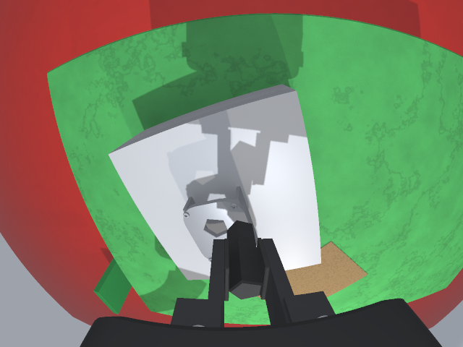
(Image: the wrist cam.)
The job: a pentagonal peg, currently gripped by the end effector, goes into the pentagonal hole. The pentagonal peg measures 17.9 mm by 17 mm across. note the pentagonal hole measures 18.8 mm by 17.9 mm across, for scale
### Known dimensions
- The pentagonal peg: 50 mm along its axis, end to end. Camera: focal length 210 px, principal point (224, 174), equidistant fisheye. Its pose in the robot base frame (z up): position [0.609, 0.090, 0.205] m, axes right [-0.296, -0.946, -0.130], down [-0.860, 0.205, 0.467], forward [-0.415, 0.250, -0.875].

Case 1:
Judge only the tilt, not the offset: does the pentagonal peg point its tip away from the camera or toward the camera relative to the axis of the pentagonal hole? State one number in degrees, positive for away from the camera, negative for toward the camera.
+4.6
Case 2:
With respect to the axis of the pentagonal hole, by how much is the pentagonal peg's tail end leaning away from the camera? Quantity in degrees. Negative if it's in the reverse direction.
-4.6
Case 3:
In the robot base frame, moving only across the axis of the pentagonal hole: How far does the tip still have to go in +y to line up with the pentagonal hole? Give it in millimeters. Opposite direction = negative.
+20.4
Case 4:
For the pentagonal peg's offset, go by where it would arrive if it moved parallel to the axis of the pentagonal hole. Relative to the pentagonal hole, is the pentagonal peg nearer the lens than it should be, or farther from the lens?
Nearer
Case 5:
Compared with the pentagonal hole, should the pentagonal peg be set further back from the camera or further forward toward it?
Further back
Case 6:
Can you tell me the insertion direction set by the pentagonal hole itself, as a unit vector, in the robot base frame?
[0.00, 0.00, -1.00]
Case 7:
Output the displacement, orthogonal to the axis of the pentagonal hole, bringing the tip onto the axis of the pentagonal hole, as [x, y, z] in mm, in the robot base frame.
[-2.7, 20.4, 0.0]
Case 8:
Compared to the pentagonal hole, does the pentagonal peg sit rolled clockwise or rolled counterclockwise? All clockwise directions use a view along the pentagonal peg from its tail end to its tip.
Clockwise
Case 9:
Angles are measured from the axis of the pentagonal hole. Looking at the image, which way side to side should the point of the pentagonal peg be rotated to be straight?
Right
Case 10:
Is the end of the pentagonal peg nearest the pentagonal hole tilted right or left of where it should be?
left
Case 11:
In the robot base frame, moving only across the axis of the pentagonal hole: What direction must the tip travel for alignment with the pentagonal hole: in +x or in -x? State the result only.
-x
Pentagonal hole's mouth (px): (215, 228)
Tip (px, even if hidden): (240, 229)
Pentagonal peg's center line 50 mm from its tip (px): (246, 290)
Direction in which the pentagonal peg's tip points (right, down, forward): [-0.01, -0.41, 0.91]
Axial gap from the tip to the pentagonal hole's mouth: 8.6 mm
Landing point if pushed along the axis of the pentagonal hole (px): (241, 221)
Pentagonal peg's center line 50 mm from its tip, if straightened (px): (232, 293)
